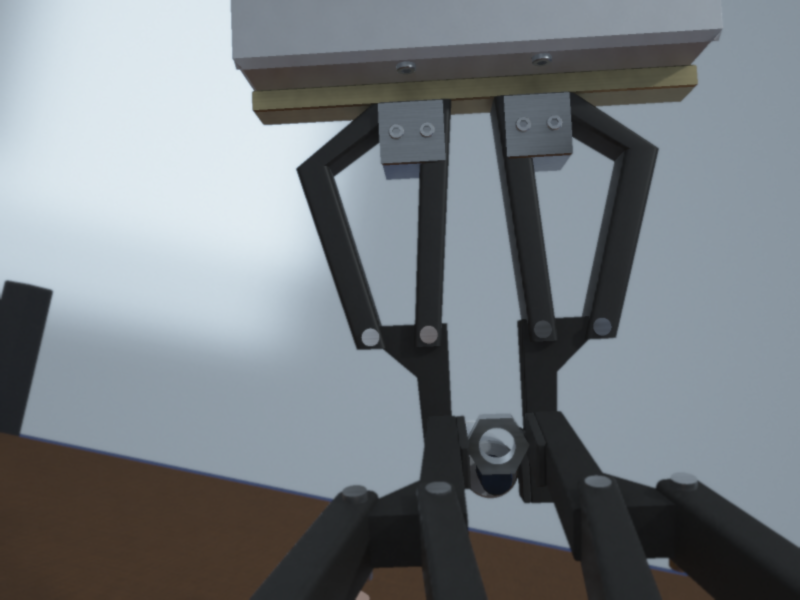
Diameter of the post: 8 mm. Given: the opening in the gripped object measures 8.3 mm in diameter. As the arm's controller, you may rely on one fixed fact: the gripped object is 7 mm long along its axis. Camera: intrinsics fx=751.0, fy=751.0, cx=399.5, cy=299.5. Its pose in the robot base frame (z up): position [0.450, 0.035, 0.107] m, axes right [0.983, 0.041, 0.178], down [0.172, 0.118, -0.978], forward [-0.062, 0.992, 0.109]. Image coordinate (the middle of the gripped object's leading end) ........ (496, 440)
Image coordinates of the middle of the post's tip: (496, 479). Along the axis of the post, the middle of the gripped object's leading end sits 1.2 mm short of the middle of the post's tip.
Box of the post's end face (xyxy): [480, 462, 512, 495]
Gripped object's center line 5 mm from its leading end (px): (496, 444)
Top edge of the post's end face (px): (496, 462)
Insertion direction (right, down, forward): [0.04, 0.11, 0.99]
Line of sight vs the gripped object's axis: 11.3 degrees
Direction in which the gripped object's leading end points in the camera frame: [0.09, -0.01, 1.00]
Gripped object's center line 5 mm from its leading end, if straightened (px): (497, 442)
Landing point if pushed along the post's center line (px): (495, 439)

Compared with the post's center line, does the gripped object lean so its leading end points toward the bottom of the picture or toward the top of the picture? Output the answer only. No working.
Up

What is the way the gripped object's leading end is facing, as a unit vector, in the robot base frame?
[0.03, 0.99, 0.14]

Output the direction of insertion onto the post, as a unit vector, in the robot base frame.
[0.00, 1.00, 0.01]

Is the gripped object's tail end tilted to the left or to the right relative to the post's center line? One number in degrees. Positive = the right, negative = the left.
-2.9

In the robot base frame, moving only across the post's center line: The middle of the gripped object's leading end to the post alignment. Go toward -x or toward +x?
+x

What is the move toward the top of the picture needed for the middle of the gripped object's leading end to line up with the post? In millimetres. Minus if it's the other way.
-9

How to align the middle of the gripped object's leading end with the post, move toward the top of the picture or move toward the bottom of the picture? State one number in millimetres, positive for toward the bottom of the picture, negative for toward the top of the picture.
9

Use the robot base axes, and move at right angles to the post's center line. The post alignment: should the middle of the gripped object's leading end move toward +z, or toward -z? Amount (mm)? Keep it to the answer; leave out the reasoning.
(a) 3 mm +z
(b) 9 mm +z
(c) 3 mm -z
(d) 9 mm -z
d
